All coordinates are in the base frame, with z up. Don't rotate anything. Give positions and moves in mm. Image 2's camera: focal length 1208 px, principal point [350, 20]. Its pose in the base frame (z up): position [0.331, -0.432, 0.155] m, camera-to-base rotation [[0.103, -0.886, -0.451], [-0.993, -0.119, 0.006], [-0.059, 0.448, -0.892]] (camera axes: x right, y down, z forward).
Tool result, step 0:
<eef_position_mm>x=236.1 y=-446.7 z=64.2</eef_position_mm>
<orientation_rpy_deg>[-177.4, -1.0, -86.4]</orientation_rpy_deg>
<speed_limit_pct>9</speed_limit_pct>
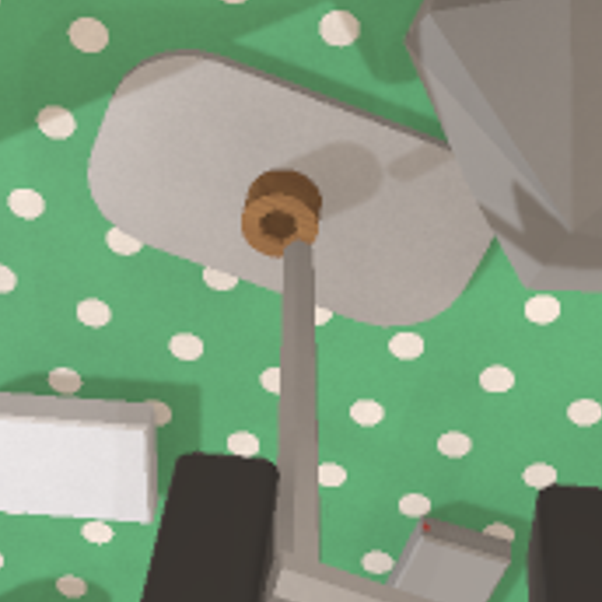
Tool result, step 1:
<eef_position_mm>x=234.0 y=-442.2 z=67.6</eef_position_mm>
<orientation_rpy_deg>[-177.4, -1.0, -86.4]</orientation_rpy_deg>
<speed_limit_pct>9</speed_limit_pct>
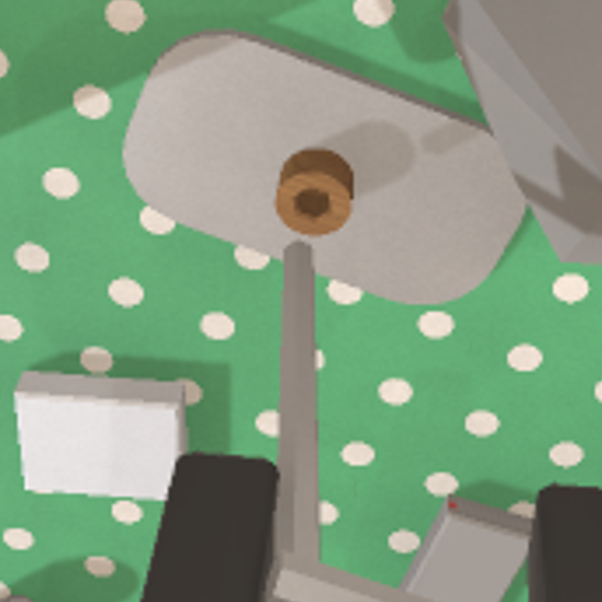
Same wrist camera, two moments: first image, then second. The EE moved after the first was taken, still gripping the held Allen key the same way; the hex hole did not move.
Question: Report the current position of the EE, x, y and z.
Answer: x=234.0 y=-442.2 z=67.6
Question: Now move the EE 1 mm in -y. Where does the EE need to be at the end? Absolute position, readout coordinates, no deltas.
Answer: x=234.0 y=-443.2 z=67.6
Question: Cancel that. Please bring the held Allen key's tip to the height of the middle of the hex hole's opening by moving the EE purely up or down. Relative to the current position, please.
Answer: x=0.0 y=0.0 z=-6.8
